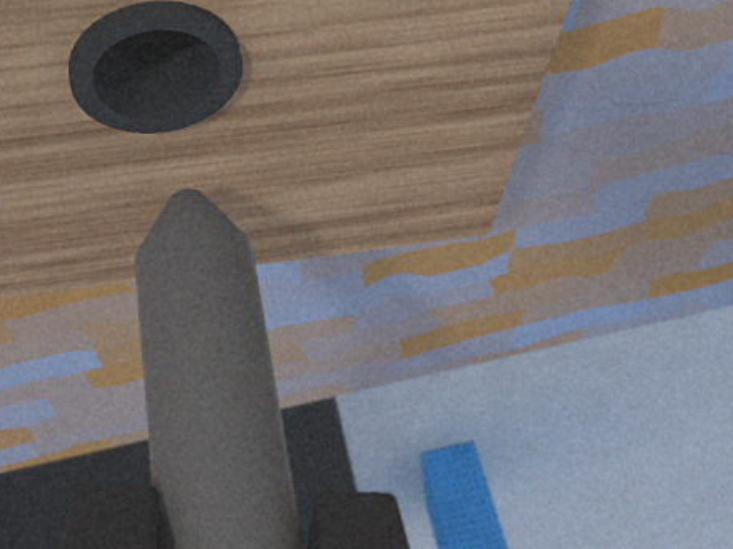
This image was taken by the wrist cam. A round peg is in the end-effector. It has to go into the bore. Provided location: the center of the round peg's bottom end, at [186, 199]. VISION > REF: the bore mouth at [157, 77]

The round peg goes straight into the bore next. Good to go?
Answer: Not yet. Move the round peg 1.6 mm left and 22.2 mm toward the camera. Then guide it straight in.
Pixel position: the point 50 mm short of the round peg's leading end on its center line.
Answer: [225, 505]
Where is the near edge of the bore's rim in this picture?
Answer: [149, 30]
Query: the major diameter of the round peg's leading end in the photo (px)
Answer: 36 px
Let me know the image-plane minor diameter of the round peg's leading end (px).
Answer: 22 px
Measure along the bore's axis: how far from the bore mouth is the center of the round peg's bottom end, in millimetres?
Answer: 6.8 mm
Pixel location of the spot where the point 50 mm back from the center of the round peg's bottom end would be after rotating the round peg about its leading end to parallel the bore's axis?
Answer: [235, 504]
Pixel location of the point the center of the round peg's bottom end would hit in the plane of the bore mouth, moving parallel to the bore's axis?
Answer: [181, 166]
